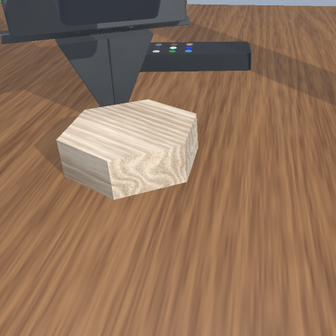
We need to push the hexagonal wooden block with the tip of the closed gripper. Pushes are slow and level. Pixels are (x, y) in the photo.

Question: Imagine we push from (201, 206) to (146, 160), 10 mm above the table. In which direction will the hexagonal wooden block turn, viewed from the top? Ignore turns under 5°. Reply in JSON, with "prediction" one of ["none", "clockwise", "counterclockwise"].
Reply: {"prediction": "none"}
